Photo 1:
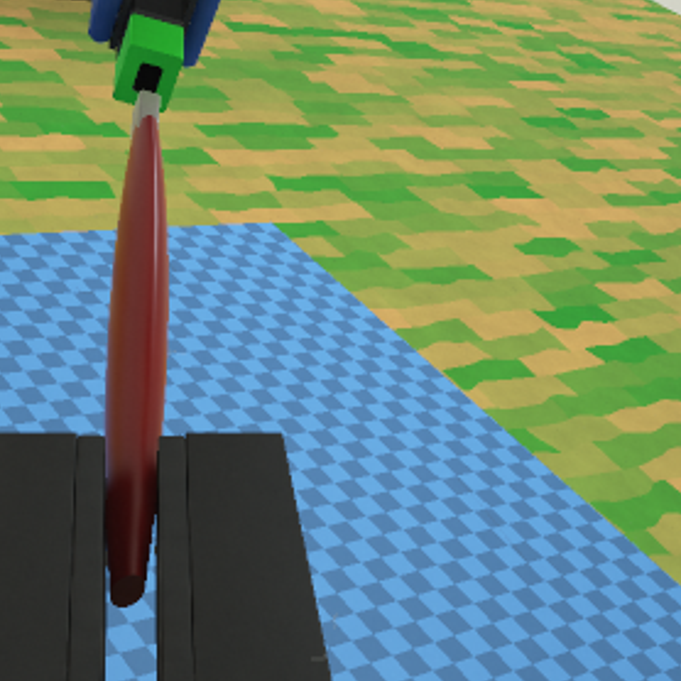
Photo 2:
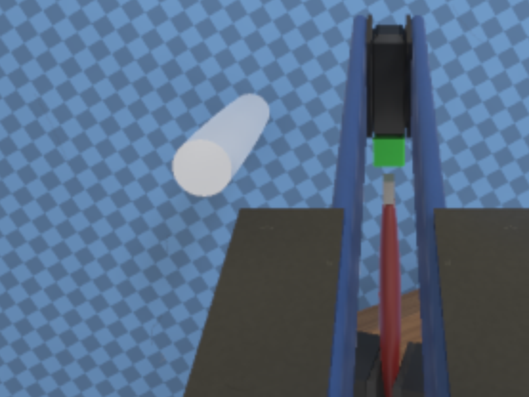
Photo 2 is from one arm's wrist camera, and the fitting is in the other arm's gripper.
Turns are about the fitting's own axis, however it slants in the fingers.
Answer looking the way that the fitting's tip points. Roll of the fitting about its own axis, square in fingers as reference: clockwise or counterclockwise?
clockwise
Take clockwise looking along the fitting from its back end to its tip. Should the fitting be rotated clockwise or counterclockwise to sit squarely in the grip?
counterclockwise
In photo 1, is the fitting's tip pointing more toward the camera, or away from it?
away
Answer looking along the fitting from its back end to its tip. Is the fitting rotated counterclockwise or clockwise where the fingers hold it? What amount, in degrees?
clockwise, 16.4 degrees
